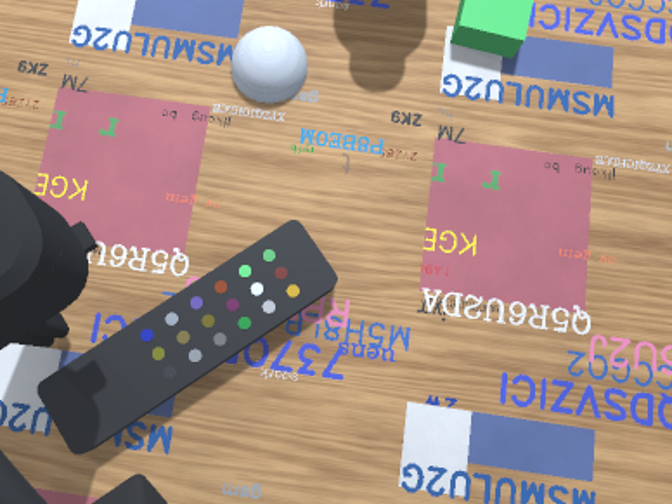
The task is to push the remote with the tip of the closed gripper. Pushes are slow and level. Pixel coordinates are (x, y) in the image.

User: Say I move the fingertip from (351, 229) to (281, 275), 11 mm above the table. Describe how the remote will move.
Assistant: It slides along with almost no turn.
